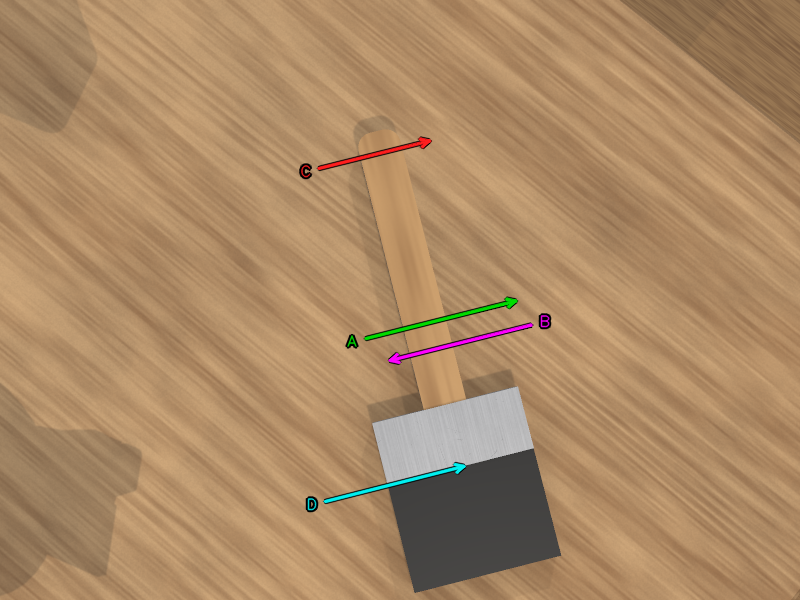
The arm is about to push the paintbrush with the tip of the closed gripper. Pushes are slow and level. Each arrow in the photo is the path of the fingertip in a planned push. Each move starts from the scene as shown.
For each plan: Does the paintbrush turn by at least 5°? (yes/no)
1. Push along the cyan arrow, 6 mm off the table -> yes
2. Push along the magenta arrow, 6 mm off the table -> yes
